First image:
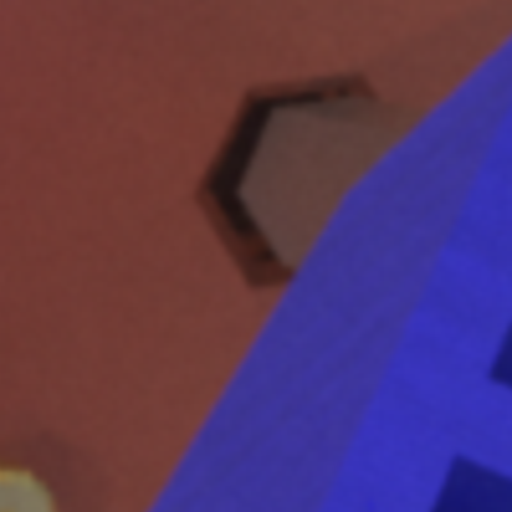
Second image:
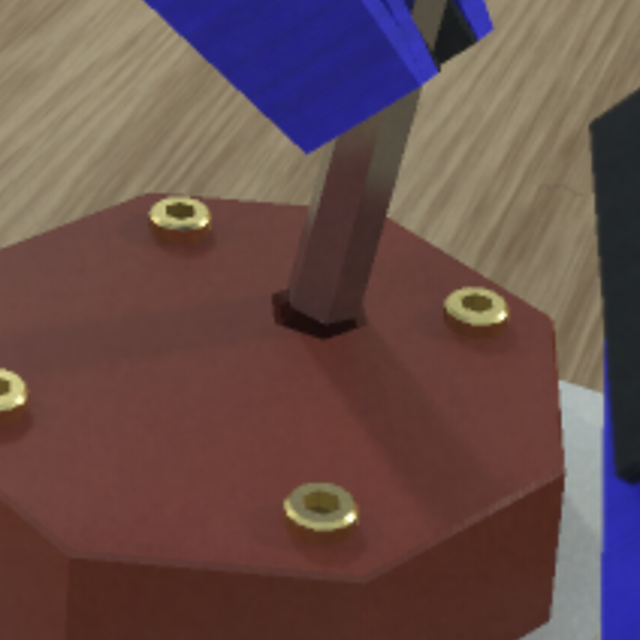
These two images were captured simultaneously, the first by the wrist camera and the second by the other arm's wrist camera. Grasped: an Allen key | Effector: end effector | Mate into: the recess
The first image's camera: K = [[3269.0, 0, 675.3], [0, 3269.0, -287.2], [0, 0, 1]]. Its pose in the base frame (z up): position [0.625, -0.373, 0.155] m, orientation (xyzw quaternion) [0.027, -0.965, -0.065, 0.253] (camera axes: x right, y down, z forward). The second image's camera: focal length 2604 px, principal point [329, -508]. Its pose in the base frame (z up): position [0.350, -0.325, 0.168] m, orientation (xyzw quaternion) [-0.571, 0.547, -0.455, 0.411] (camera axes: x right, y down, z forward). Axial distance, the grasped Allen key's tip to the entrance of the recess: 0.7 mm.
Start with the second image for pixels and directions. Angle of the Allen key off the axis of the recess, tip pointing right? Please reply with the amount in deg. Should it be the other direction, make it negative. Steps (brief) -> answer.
Tip at [322, 303]
20 mm back along its center line: [370, 124]
If it were straight, that would be at [337, 112]
The difference has a component of 34.6 px right
At about 10.75 px/mm, that's 34.6 / 10.75 = 3.2 mm
Its rear end leans asin(3.2 / 20) = 9° that way, so its tip points left
=> -9
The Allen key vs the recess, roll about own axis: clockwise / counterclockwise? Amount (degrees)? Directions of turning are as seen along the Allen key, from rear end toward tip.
0°
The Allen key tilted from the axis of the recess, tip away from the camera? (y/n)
Yes
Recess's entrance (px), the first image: [306, 180]
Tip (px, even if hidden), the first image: [314, 179]
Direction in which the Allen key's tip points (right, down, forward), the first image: [-0.55, 0.02, 0.83]
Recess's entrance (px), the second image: [319, 309]
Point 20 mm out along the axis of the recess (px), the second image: [333, 119]
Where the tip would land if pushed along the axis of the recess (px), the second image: [321, 309]
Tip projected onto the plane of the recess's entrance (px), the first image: [308, 174]
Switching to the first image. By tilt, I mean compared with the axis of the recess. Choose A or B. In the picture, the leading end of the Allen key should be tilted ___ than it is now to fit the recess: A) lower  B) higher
B
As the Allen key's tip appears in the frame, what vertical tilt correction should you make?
Tip tilted up
